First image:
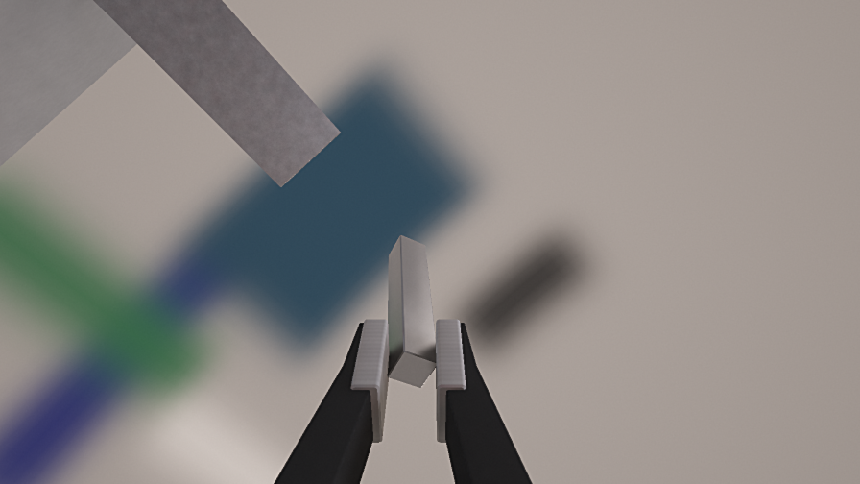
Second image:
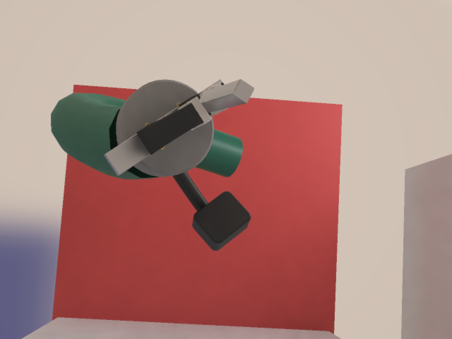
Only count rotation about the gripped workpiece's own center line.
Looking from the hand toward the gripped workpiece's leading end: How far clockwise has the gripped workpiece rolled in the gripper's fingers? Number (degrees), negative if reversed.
27.7
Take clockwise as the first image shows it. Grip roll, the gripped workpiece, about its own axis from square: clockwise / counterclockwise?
clockwise
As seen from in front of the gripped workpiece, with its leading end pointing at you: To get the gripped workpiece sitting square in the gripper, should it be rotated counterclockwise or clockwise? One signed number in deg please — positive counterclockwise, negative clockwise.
-27.7
